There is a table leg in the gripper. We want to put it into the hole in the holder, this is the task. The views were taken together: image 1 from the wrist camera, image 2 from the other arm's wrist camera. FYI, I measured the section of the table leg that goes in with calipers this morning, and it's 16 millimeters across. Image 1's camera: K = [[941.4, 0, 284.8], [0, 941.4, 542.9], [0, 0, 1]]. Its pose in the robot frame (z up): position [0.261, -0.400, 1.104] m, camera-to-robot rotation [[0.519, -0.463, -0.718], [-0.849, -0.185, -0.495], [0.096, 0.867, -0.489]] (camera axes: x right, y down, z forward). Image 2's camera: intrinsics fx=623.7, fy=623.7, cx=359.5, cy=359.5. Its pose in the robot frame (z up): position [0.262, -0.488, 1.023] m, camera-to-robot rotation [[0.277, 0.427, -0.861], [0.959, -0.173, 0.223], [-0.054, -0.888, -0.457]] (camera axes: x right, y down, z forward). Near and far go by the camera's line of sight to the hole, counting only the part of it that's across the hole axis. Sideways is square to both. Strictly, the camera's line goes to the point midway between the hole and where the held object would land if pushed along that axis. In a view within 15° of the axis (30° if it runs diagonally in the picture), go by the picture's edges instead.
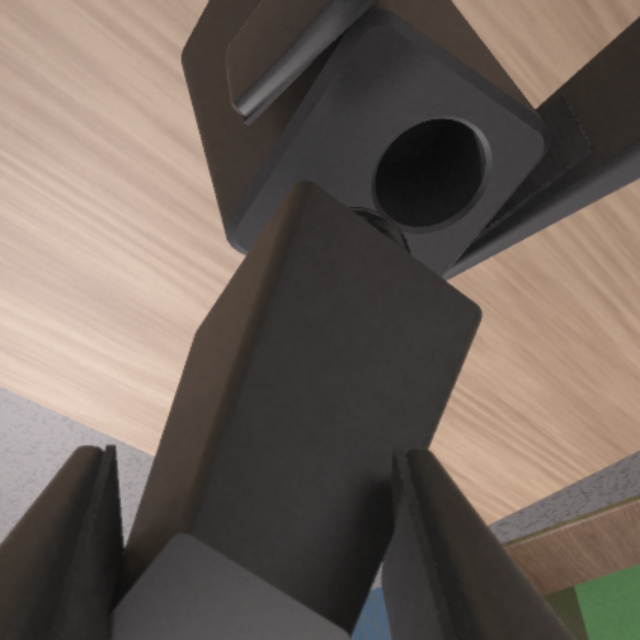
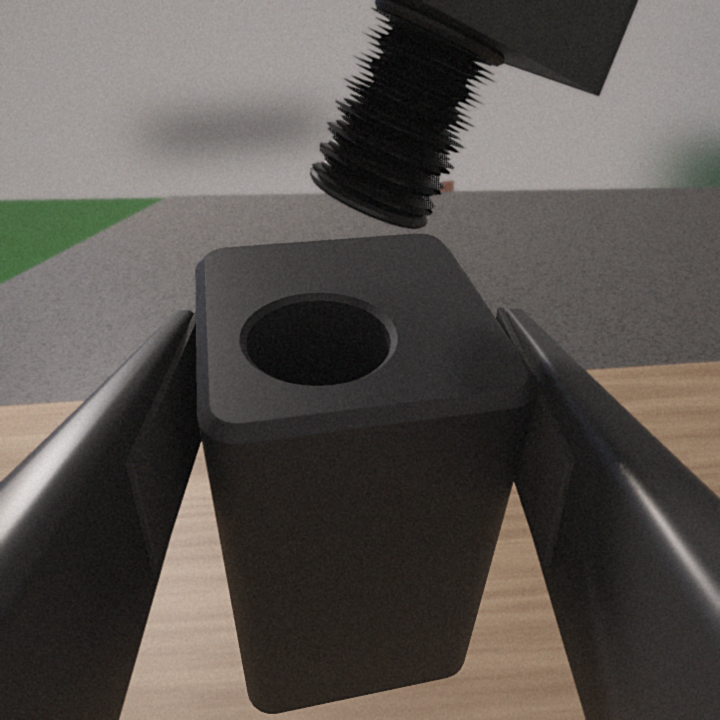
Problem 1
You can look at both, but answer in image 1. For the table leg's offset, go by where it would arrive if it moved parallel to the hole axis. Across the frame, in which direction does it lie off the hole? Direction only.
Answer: left
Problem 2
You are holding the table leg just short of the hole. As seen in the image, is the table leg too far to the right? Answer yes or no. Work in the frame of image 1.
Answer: No
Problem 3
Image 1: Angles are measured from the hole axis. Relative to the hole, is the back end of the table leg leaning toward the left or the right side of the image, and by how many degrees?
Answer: Toward the left side, 16 degrees
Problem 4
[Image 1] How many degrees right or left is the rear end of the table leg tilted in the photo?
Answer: 16° left.
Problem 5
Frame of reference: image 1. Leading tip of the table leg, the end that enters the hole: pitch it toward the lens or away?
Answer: Toward the lens
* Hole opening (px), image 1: (431, 177)
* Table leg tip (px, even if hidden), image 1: (357, 259)
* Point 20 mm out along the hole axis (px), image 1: (474, 253)
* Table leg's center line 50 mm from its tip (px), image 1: (281, 466)
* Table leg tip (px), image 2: (367, 201)
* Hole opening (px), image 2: (318, 334)
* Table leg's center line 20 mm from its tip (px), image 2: (441, 29)
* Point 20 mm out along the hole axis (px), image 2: (316, 164)
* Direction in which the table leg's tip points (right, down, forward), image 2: [-0.39, 0.82, 0.42]
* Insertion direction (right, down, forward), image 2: [-0.03, 0.78, 0.62]
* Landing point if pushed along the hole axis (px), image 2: (364, 276)
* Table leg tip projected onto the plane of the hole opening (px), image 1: (341, 220)
